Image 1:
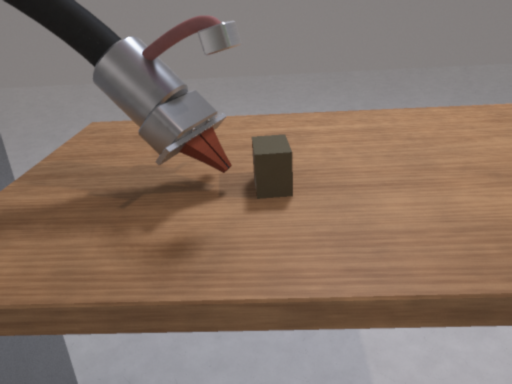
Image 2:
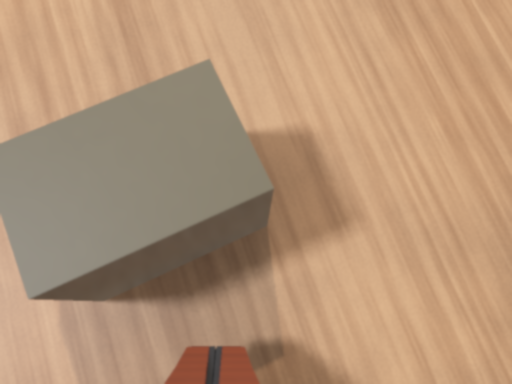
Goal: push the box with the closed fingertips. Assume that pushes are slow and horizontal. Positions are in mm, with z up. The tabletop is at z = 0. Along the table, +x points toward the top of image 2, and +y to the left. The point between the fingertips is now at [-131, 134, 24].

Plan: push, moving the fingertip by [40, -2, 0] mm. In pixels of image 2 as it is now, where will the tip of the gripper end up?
[224, 208]

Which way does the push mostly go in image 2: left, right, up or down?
up

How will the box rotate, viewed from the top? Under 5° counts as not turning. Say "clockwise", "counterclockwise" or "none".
counterclockwise
